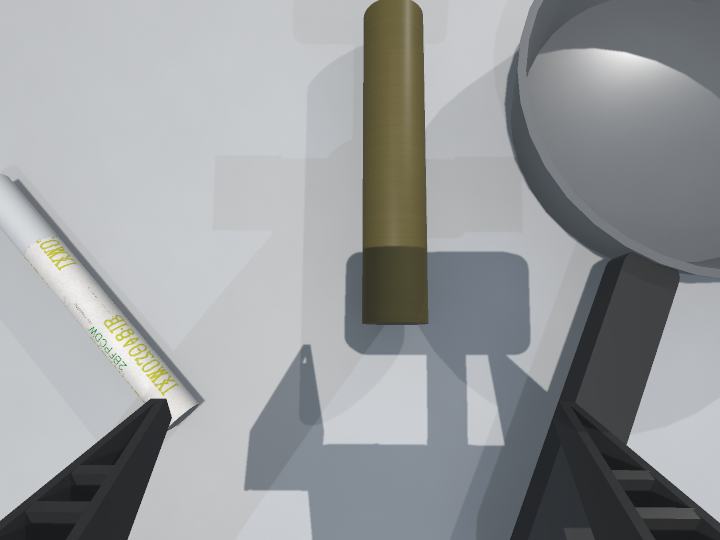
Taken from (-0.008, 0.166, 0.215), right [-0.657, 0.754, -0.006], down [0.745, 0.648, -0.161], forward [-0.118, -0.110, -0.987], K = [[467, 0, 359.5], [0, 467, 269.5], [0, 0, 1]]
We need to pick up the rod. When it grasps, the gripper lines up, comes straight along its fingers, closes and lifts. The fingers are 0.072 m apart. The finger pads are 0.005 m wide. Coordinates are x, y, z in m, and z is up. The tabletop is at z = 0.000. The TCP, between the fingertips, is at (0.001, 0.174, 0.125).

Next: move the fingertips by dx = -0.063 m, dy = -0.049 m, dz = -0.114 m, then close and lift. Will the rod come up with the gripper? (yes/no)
yes
